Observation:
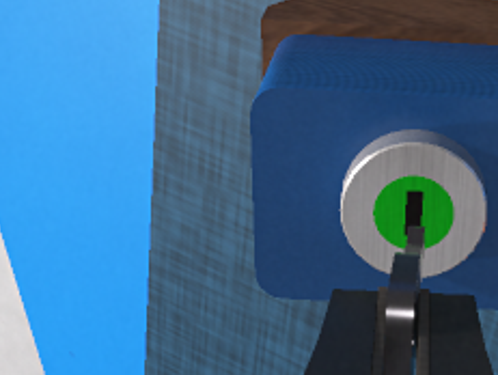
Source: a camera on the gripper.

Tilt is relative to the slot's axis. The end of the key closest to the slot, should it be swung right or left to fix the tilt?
It should be swung left.

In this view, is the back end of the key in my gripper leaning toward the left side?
Yes

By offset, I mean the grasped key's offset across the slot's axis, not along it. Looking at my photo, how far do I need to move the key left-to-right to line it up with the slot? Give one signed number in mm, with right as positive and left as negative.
-0.9 mm

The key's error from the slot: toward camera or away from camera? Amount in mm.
Away from camera, 0.7 mm.

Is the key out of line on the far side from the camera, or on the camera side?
On the far side from the camera, 0.7 mm.

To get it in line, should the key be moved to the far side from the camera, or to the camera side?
To the camera side, 0.7 mm.

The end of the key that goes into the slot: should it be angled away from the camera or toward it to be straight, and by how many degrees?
Toward the camera, 3°

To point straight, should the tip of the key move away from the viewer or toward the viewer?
toward
